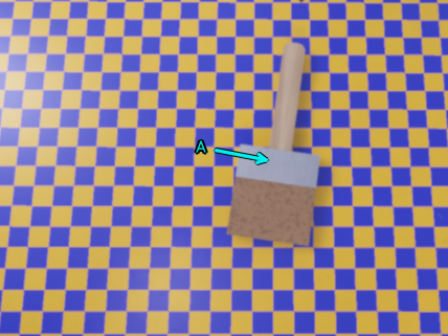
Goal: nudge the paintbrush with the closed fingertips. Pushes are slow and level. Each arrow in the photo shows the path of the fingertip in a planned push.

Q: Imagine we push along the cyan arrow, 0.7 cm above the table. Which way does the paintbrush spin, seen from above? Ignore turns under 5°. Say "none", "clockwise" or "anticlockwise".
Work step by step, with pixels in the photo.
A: The push goes from (216, 150) to (266, 159).
In the photo, it goes mostly right.
The center of mass is at (278, 162).
The push's line passes through the center of mass.
Pushing right, through the center of mass, slides it with almost no turn.
Answer: none
